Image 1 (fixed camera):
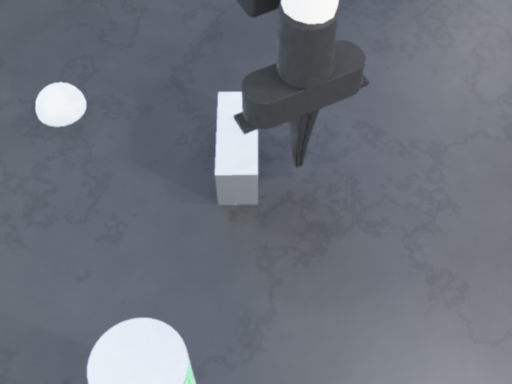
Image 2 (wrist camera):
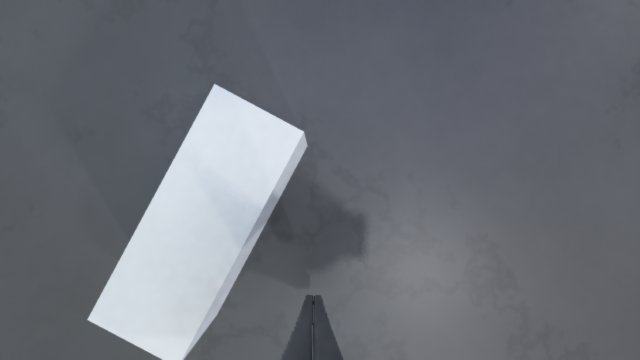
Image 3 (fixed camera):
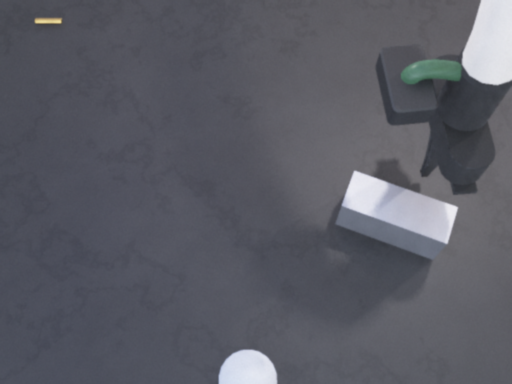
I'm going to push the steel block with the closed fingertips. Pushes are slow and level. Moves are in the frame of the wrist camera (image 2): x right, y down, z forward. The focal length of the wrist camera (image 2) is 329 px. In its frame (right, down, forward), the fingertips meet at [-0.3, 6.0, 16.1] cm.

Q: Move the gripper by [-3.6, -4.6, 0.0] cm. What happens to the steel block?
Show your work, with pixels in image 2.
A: The push goes from [313, 301] to [240, 208].
In image 2, it goes mostly up.
The center of mass is at [216, 218]. Projected to the push's height, it's at [221, 216].
The push's line passes right of the center of mass.
Pushing up, right of the center of mass, turns it counterclockwise.
Answer: It slides, and turns counterclockwise by about 20° (seen from above).
